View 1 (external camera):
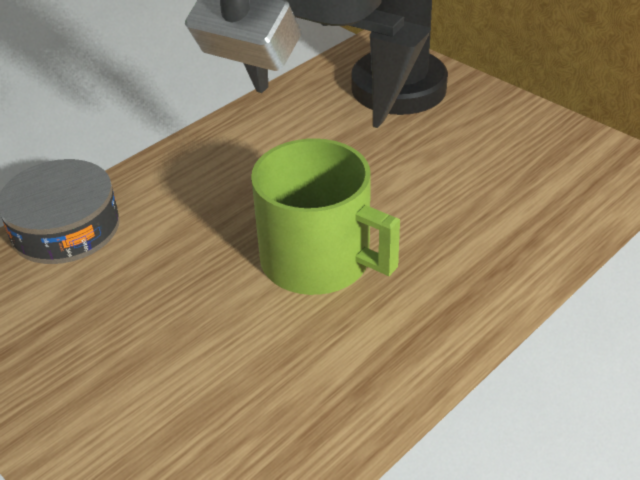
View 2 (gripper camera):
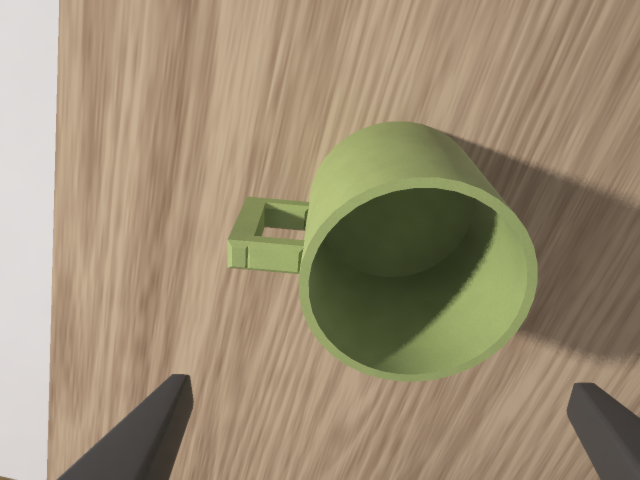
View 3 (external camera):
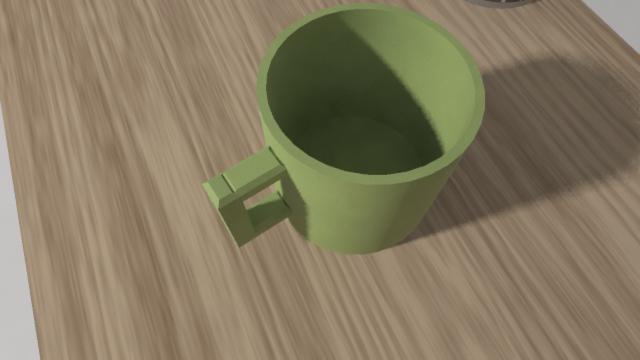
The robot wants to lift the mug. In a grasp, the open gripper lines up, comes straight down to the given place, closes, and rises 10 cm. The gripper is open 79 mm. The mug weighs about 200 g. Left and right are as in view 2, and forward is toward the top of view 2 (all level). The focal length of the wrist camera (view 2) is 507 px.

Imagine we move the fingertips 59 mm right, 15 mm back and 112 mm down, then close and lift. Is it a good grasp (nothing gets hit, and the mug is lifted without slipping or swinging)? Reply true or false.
true

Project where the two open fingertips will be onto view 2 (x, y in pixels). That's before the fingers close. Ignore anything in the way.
(403, 233) and (594, 235)

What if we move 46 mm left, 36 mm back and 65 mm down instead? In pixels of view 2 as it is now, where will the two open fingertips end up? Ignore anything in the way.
(121, 337) and (341, 341)
